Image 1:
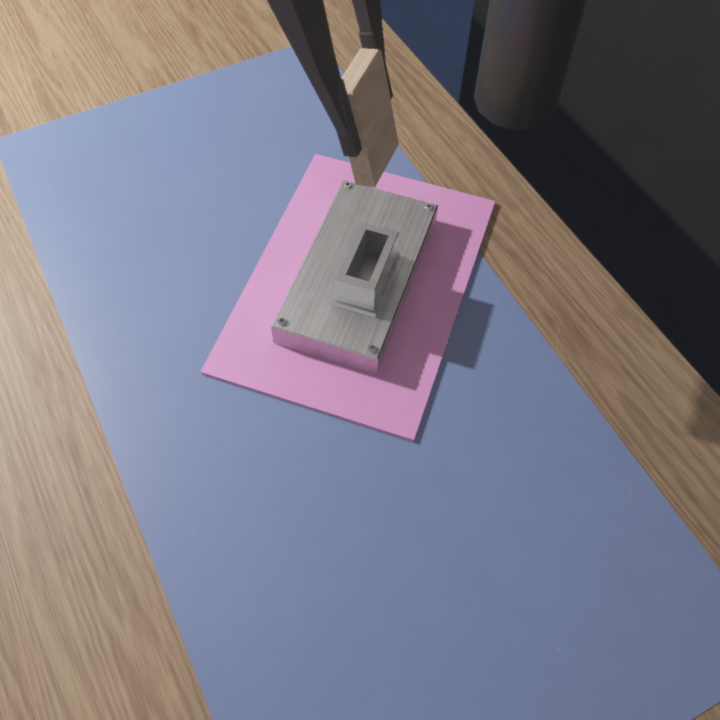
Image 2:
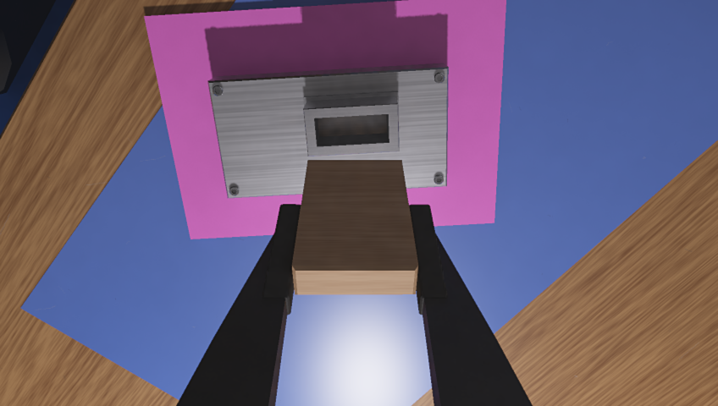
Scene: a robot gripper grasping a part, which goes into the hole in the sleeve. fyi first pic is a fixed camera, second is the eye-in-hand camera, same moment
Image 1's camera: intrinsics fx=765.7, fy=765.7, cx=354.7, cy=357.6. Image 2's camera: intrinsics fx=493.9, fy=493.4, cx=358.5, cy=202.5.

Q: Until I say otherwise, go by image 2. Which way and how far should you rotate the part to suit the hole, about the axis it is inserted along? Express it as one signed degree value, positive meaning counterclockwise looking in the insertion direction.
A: +3.5°
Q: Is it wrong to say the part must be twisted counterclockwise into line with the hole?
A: No
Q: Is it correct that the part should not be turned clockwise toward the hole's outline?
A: Yes
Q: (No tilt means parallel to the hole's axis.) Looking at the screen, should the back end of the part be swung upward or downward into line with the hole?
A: upward
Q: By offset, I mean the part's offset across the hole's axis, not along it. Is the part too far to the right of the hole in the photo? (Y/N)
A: Y
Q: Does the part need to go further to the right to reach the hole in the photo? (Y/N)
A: N
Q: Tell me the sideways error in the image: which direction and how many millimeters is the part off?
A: Right, 1.6 mm
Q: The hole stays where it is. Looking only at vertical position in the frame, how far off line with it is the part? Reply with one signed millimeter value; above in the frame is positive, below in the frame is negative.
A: +4.5 mm
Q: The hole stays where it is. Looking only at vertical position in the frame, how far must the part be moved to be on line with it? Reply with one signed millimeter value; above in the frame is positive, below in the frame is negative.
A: -4.5 mm
